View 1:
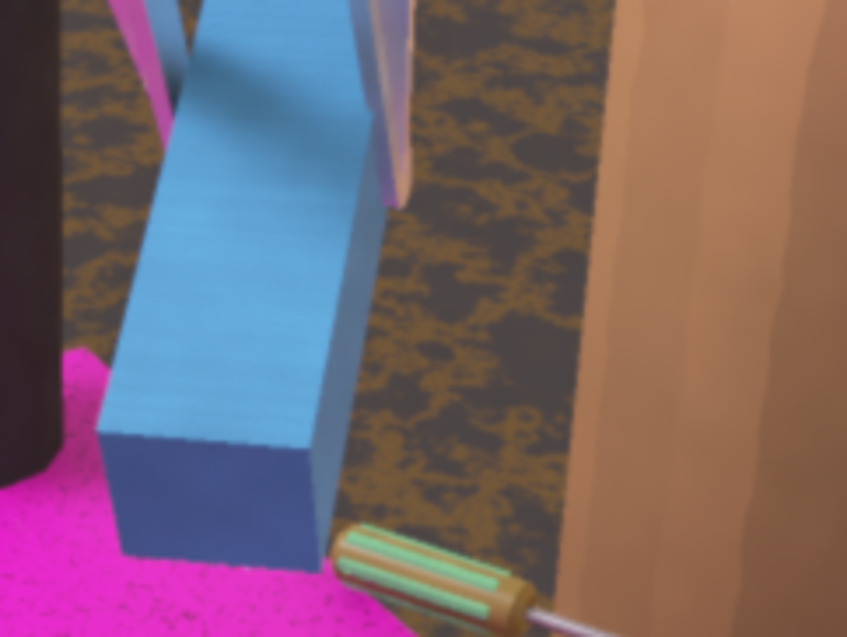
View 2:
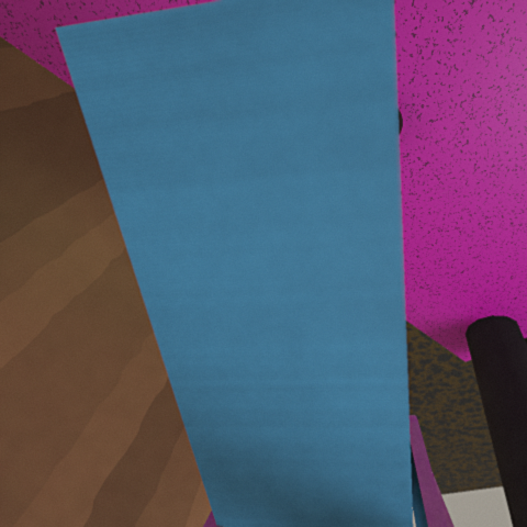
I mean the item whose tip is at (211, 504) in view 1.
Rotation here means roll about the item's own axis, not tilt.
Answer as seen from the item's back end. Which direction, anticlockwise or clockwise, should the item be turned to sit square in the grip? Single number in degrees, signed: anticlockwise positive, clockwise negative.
-5
